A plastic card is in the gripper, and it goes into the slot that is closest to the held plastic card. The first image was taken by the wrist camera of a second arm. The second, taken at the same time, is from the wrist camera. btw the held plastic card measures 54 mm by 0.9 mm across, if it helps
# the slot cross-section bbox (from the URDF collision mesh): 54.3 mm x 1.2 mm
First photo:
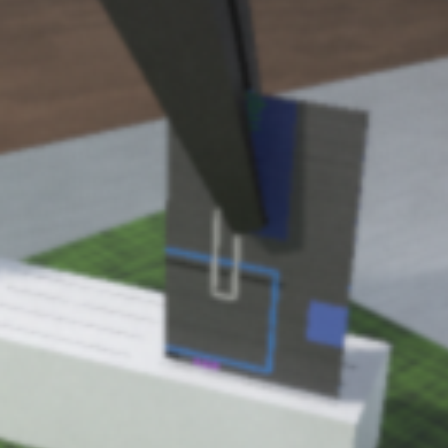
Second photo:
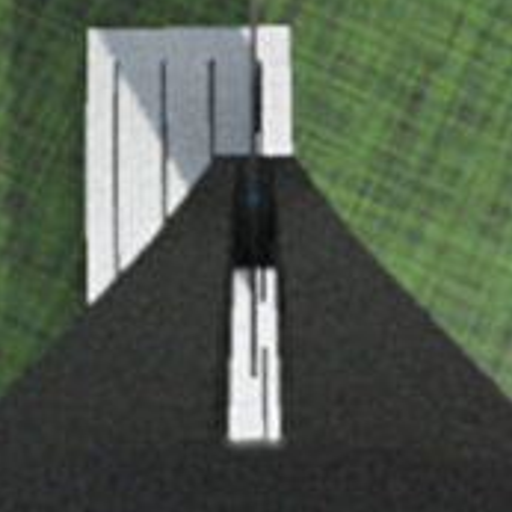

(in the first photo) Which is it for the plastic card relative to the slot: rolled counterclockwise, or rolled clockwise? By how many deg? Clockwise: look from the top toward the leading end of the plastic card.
1 degree clockwise
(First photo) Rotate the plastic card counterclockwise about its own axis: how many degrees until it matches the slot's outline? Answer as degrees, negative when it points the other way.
+1
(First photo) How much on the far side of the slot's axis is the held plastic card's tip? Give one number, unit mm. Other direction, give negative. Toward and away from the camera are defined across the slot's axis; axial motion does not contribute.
+1
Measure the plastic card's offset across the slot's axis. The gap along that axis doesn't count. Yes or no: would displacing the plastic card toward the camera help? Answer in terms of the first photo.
Yes
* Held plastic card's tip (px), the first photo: (249, 377)
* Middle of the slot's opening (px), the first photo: (246, 383)
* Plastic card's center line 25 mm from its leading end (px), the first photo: (253, 302)
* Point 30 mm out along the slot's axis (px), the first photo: (252, 293)
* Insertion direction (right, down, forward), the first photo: [-0.05, 0.88, 0.47]
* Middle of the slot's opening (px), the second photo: (261, 180)
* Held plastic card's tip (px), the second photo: (255, 179)
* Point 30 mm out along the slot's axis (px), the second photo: (262, 176)
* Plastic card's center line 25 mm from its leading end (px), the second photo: (255, 176)
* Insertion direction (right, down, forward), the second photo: [0.00, 0.18, 0.98]
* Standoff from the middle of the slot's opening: 1 mm
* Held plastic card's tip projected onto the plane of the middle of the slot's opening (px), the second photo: (255, 179)
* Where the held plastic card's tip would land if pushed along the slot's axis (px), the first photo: (249, 381)
